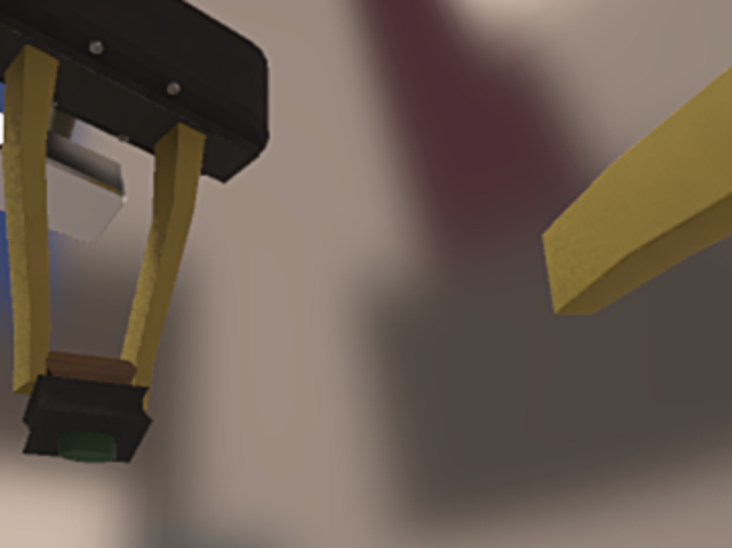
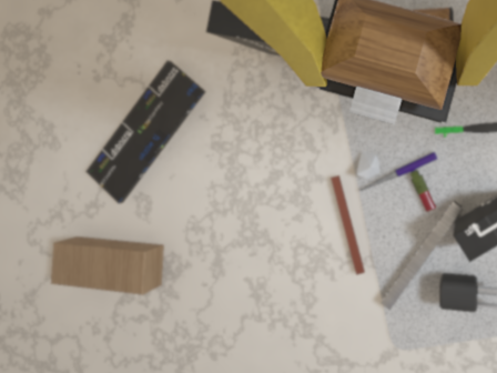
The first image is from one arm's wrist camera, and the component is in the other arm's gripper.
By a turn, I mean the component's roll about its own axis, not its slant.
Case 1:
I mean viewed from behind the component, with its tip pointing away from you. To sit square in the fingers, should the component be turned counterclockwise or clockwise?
counterclockwise

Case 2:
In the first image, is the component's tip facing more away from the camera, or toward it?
toward
